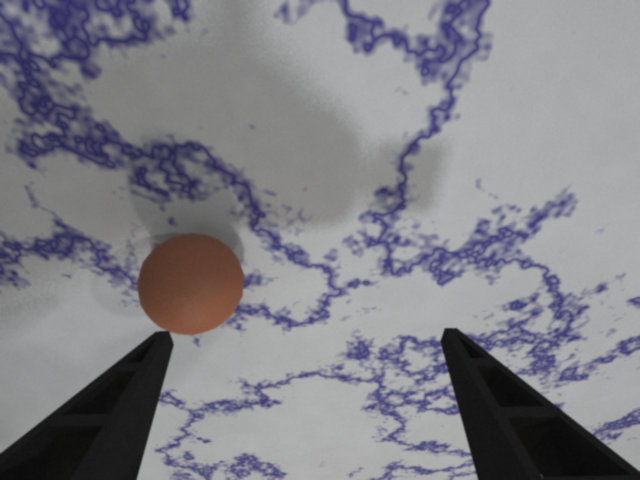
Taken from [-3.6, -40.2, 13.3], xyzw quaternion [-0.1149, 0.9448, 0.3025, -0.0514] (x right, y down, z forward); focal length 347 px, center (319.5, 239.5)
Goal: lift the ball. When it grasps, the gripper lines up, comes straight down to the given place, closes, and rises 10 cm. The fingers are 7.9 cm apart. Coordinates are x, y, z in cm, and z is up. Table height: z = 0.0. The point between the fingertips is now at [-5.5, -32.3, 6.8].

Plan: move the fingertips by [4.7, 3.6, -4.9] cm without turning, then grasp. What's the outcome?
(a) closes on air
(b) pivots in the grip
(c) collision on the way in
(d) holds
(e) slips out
d
